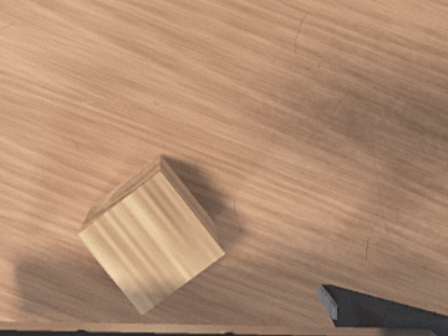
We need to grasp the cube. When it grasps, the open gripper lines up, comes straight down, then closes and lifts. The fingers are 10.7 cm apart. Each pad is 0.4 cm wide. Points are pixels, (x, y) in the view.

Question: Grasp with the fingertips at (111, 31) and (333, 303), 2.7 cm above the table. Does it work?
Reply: No
